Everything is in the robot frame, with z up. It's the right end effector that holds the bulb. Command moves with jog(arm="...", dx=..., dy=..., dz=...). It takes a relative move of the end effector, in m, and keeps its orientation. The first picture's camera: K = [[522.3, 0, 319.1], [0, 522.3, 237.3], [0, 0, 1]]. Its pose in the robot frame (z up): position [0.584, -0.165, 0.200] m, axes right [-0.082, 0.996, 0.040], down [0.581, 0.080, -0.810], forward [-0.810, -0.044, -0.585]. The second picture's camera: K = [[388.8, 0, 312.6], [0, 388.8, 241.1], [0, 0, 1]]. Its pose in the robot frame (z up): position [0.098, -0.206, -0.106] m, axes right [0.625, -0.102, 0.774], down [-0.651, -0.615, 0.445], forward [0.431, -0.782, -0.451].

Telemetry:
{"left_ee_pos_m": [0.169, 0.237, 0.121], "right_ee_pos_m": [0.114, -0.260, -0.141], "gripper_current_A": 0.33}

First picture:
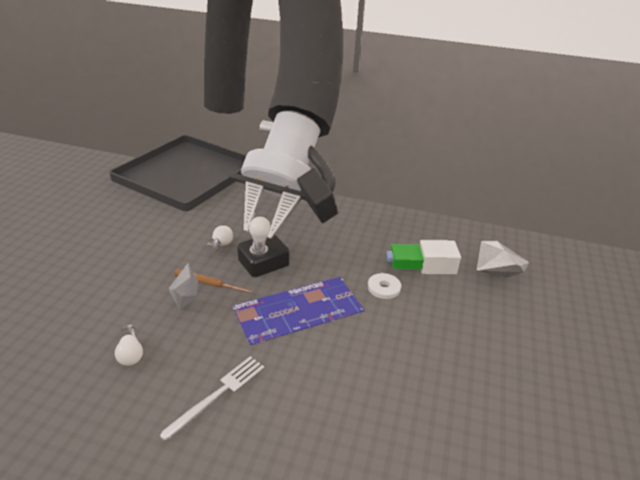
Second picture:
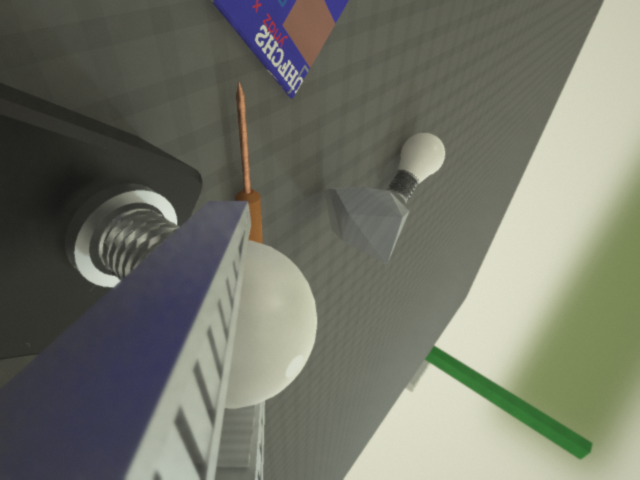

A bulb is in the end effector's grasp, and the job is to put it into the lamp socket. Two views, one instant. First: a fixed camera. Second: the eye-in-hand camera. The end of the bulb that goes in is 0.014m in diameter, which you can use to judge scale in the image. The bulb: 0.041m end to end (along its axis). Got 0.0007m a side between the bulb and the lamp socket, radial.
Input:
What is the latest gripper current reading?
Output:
0.33 A

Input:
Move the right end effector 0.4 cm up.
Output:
jog(arm="right", dx=0.000, dy=0.000, dz=0.004)
